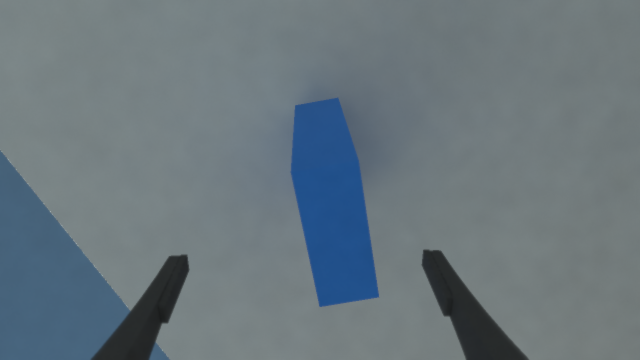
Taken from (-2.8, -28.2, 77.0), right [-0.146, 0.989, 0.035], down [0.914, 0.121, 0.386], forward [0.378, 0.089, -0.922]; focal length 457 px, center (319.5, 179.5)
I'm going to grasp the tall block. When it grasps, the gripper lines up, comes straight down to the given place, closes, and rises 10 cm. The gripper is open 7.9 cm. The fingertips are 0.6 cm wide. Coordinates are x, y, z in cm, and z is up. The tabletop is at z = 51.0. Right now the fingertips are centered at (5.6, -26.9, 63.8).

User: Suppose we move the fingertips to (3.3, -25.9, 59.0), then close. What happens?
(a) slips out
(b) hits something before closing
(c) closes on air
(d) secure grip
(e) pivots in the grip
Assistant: d

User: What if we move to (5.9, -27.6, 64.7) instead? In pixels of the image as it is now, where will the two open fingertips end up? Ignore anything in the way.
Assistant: (161, 284) and (408, 278)

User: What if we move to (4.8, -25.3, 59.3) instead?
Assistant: (252, 191) and (437, 188)

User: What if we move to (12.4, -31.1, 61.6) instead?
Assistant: (97, 357) and (281, 352)
